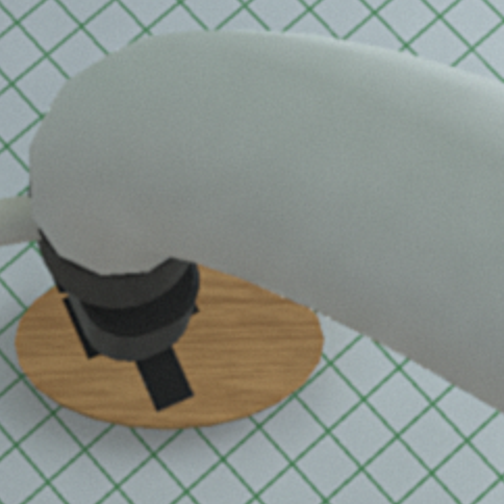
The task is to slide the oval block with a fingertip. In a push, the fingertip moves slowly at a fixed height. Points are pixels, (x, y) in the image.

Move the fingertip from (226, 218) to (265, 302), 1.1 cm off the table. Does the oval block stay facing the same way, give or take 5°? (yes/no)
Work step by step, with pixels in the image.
In the image, it goes mostly down.
The center of mass is at (168, 343).
The push's line passes right of the center of mass.
Pushing down, right of the center of mass, turns it clockwise.
Answer: no
